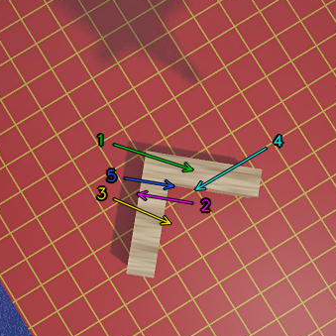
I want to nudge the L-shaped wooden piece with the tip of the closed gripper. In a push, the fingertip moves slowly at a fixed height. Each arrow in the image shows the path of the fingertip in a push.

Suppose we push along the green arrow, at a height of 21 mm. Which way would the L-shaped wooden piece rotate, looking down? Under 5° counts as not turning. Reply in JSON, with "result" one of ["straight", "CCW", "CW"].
{"result": "CW"}
